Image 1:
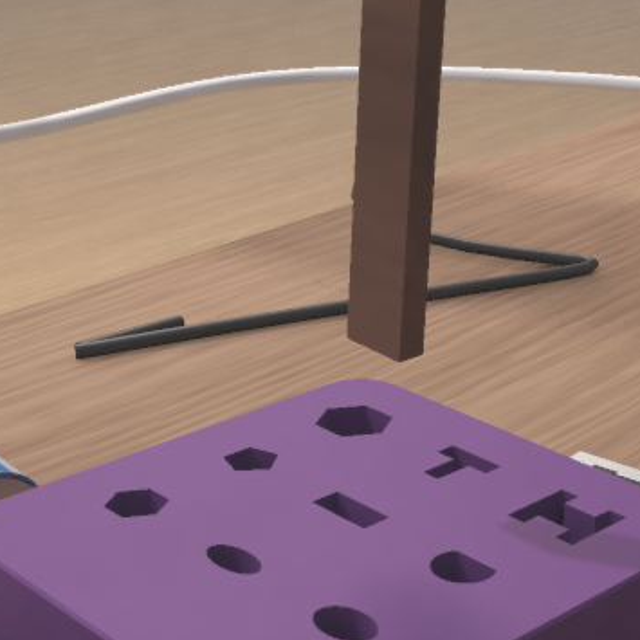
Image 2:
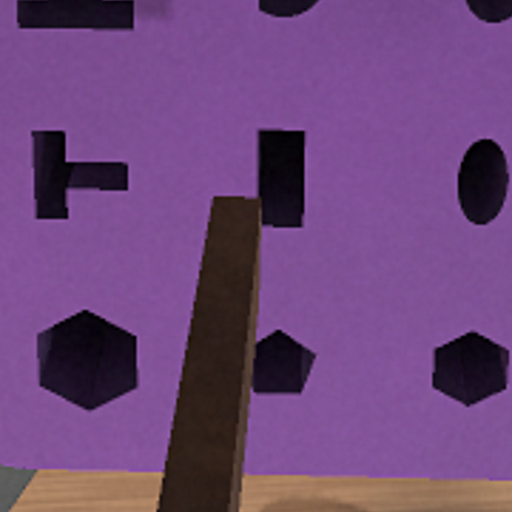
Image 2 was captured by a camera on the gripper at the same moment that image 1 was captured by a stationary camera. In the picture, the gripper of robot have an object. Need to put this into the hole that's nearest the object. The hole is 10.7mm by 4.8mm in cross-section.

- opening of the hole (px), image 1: (350, 509)
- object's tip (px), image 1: (384, 346)
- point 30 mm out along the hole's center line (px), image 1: (351, 307)
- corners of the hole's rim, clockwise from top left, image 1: (311, 501), (337, 491), (389, 517), (364, 528)
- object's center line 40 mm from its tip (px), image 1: (400, 52)
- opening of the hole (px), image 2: (280, 179)
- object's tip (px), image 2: (236, 250)
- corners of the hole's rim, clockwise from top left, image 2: (257, 129), (305, 130), (303, 227), (256, 226)
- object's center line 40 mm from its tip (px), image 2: (209, 453)
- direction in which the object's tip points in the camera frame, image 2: [0.06, -0.39, 0.92]
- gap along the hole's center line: 24.2 mm
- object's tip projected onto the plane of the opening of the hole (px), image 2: (245, 154)
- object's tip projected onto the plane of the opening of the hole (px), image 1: (382, 507)

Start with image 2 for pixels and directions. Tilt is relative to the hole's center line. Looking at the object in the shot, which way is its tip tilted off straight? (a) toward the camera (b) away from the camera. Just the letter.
b

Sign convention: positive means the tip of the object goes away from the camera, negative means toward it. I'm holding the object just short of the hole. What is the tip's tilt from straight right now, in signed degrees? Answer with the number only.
3

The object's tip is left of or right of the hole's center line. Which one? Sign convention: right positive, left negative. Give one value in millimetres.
-3.8

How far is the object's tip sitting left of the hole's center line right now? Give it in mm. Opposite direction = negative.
3.8

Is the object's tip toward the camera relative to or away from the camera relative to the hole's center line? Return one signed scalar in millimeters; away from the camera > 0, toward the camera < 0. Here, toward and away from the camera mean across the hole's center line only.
-2.4

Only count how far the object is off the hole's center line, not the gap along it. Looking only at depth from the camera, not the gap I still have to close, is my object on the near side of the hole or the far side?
It's on the near side.

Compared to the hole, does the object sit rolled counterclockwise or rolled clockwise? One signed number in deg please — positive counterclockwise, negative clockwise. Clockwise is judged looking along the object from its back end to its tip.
-1

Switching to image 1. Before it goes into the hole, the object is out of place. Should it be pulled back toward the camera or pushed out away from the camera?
Pulled back

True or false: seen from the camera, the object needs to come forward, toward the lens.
True

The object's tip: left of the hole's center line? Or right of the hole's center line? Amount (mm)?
right, 4.5 mm

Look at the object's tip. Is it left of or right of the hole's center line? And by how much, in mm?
right, 4.5 mm
